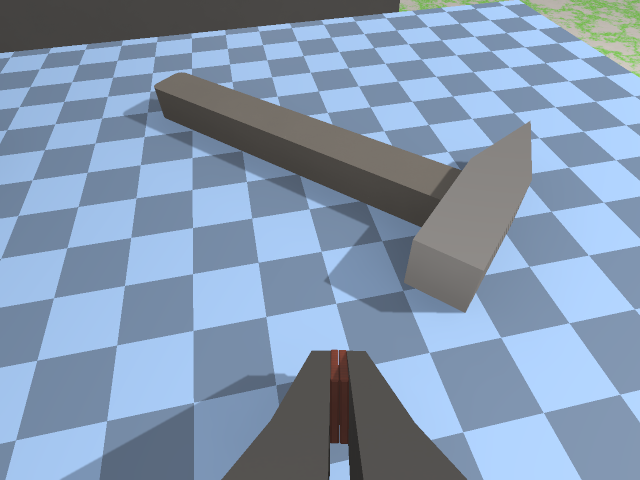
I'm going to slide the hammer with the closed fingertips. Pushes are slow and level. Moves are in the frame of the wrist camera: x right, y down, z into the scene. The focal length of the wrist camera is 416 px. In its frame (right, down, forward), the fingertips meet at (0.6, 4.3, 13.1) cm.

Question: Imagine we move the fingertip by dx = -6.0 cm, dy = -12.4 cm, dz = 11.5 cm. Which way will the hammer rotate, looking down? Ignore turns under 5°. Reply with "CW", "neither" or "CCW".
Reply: CW

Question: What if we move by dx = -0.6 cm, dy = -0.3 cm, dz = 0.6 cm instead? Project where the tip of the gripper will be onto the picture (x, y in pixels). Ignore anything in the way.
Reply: (318, 360)
